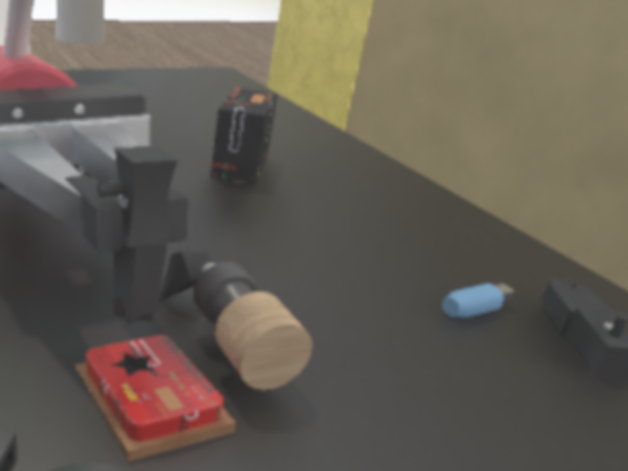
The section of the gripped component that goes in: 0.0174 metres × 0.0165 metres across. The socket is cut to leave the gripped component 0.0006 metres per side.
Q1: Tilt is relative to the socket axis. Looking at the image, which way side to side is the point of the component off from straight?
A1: Left

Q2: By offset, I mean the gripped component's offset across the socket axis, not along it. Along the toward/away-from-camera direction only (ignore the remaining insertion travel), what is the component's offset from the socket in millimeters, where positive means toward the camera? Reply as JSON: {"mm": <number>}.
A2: {"mm": -11.6}
